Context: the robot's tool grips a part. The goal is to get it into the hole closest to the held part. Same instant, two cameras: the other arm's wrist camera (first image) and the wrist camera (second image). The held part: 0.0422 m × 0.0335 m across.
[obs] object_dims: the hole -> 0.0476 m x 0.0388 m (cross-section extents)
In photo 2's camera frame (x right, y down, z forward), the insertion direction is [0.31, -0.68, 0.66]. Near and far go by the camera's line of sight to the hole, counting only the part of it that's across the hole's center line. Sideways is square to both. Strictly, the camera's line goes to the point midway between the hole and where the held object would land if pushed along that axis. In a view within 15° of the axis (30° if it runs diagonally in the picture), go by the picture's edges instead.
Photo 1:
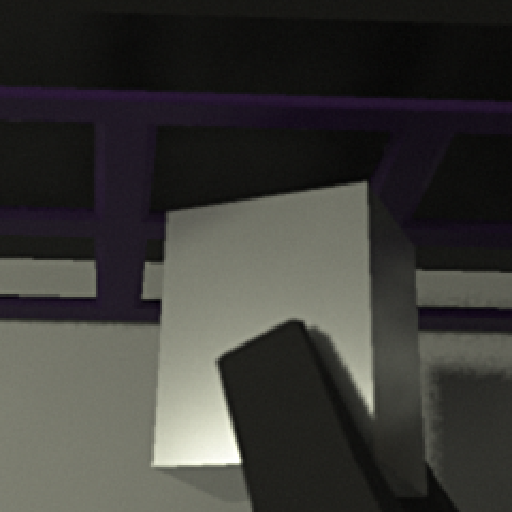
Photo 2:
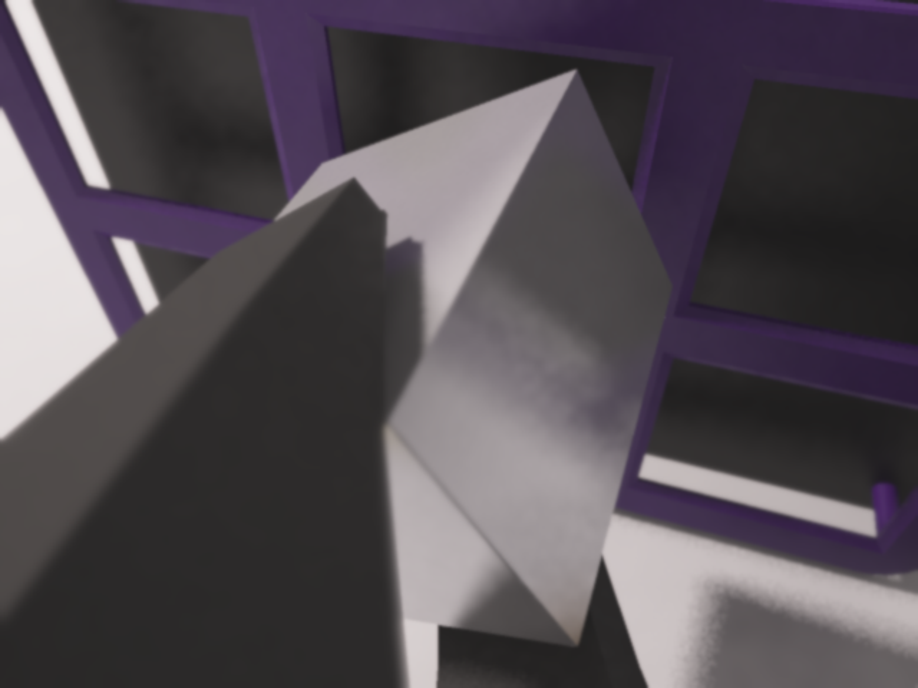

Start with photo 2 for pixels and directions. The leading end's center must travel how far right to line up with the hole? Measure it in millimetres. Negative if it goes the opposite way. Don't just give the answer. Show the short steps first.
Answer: Leading end at (491, 222), hole at (477, 172)
Gap along the axis ≈ 11.4 mm
Pushed straight in, it lands at (512, 179)
Its miss has a component of 34.9 px right
Scale that way ≈ 6.45 px/mm
Offset = 34.9 / 6.45 = 5.4 mm
Final answer: -5.4
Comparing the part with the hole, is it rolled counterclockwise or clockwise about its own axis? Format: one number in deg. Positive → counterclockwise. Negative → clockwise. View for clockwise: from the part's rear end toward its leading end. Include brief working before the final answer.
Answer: Across its leading end, its midline runs from (433, 122) to (541, 306)
Matched to the hole, that would run from (491, 117) to (491, 303)
So it's rolled about 29° counterclockwise
Final answer: 29
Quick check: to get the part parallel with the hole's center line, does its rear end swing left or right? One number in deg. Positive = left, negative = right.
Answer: -1
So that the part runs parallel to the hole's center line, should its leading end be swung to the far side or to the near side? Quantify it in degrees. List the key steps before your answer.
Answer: If it were straight, the part would be seen about 39° from end-on
It's seen about 43° from end-on
Its rear end leans 43 - 39 = 4° to the far side, so its leading end points to the near side
Final answer: 4° to the far side
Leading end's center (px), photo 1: (292, 229)
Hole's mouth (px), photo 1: (263, 180)
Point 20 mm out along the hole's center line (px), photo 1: (267, 265)
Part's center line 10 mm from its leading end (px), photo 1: (292, 274)
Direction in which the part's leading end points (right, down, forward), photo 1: [0.06, -0.89, 0.46]
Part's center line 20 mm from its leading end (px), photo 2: (440, 317)
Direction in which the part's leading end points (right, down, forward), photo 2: [0.36, -0.71, 0.61]
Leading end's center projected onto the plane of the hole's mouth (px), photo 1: (290, 181)
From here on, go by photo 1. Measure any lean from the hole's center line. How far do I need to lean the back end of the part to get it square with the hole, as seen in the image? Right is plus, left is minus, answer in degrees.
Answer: 3°
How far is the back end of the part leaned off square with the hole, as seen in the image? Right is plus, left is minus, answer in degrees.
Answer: -3°
